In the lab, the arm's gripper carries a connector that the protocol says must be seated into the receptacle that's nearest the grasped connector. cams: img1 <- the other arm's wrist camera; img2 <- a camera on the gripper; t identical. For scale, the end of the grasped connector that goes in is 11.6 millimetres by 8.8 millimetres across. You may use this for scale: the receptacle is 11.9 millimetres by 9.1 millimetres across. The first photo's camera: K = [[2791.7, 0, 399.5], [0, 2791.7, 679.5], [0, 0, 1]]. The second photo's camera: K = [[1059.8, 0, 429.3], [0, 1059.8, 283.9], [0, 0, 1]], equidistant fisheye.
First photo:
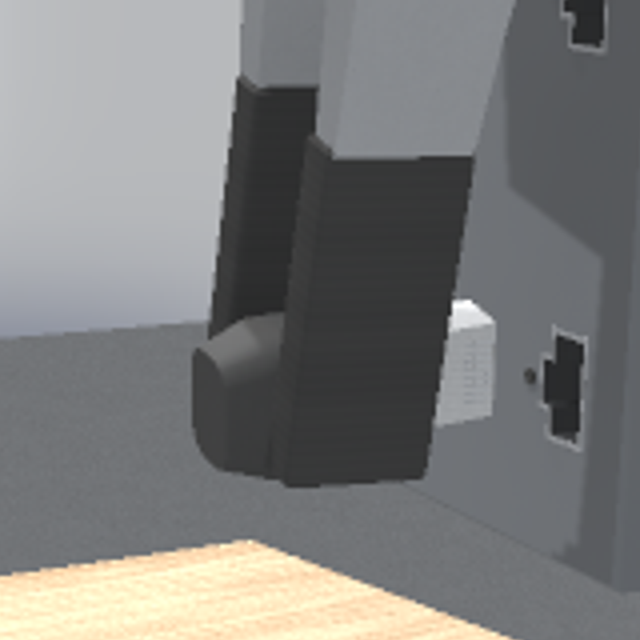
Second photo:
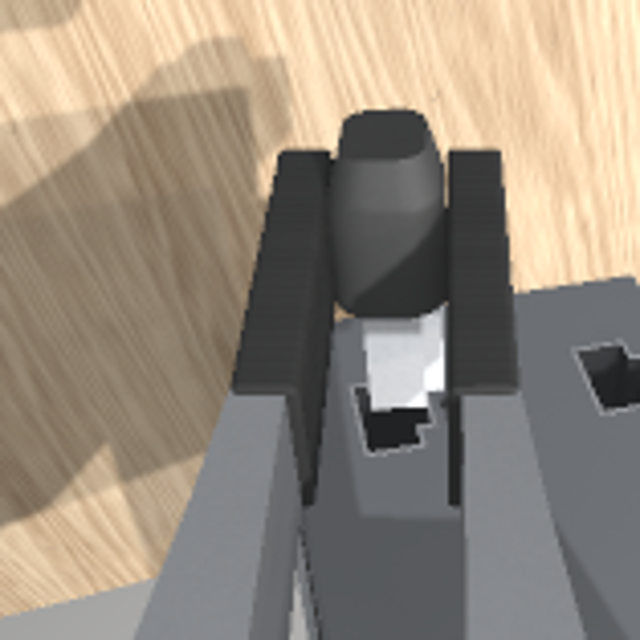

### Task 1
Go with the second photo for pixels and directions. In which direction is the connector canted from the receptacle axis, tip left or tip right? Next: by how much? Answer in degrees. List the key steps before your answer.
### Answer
Tip at (400,379)
30 mm back along its center line: (385,165)
If it were straight, that would be at (392,183)
The difference has a component of 6.3 px left
At about 9.26 px/mm, that's 6.3 / 9.26 = 0.7 mm
Its rear end leans asin(0.7 / 30) = 1° that way, so its tip points right
Answer: Right, 1 deg
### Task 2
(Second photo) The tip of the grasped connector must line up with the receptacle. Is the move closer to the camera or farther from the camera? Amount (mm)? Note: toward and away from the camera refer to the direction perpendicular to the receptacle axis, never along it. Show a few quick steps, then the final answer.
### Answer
The second photo: tip at (400,379), receptacle at (386,415)
The first photo: tip at (481,357), receptacle at (566,389)
Let g be the gap along the axis, d the offset away from the second photo's camera, and s the offset to the right in the second photo
s ≈ 2.0 mm
In the second photo it looks 4.4 mm out along the axis: 0.67 g + 0.74 d - 0.01 s = 4.4
In the first photo it looks -4.1 mm across the axis (down is positive): 0.93 d - 0.36 s = -4.1
Solving: g = 10.6 mm, d = -3.6 mm
Answer: Farther, 3.6 mm
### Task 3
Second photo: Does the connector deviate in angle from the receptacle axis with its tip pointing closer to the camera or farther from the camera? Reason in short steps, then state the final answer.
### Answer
Tip at (400,379)
30 mm back along its center line: (385,165)
If it were straight, that would be at (392,183)
The difference has a component of 19.6 px farther from the camera
At about 5.28 px/mm, that's 19.6 / 5.28 = 3.7 mm
Its rear end leans asin(3.7 / 30) = 7° that way, so its tip points closer to the camera
Answer: Closer
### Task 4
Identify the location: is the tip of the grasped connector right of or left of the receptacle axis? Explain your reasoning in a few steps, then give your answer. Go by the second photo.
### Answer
Tip at (400,379), receptacle at (386,415)
Gap along the axis ≈ 10.6 mm
Pushed straight in, it lands at (402,435)
Its miss has a component of 15.2 px right
Scale that way ≈ 7.5 px/mm
Offset = 15.2 / 7.5 = 2.0 mm
Answer: Right
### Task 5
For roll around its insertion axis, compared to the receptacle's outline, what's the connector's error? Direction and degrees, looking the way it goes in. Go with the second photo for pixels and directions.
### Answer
Clockwise 13°
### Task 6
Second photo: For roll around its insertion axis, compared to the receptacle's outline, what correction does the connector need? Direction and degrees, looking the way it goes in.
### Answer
Counterclockwise 13°
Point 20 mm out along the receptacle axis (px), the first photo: (412,397)
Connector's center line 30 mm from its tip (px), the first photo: (241,403)
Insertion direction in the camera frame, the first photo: [0.90, -0.09, 0.43]
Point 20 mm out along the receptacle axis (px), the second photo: (380,304)
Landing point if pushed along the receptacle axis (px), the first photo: (562,353)
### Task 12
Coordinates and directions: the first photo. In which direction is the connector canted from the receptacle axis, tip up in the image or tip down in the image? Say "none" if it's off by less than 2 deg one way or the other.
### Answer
Up
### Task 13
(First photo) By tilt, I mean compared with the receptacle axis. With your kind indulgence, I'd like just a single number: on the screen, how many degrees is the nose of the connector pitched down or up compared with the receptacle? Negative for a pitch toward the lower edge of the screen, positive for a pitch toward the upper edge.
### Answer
+7°
